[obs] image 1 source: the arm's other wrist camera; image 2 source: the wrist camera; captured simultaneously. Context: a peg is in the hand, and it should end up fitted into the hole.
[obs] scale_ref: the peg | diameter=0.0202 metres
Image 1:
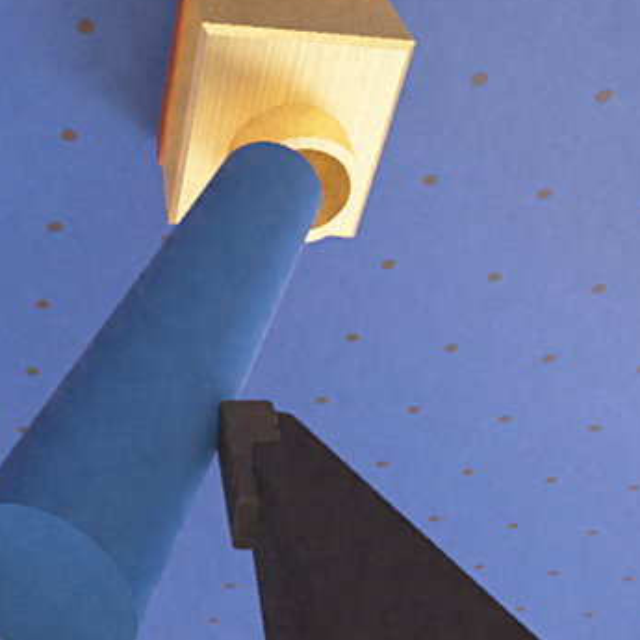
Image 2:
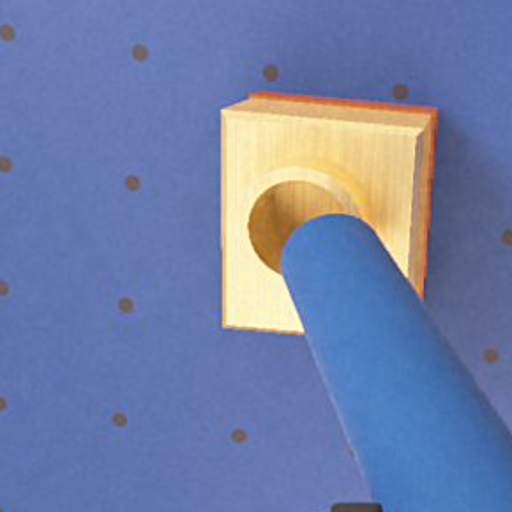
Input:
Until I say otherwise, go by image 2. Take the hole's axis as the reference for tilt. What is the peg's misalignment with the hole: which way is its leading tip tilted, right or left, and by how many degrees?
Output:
Left, 22 degrees

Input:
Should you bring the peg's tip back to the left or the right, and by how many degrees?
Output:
The right, 22°

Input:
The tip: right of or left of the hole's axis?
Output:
right

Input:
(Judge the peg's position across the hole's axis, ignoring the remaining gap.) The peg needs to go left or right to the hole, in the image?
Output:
Left

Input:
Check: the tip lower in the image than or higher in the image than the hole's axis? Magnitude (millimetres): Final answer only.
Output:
lower, 5 mm

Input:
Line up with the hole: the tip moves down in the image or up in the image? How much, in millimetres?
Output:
up, 5 mm

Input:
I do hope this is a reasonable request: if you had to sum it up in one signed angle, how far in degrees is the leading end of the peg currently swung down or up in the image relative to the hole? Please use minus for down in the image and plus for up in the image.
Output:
+10°

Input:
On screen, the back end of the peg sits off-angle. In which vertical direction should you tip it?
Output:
Up
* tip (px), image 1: [267, 191]
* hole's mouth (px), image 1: [298, 192]
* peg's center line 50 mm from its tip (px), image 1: [190, 326]
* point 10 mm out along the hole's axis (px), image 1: [308, 222]
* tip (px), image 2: [333, 261]
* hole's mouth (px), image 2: [299, 231]
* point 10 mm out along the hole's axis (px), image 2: [287, 244]
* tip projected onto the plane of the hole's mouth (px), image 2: [338, 253]
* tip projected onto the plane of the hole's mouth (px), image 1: [262, 173]

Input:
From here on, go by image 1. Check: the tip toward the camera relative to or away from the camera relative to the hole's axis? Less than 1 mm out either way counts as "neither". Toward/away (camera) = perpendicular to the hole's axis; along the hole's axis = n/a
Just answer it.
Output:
toward
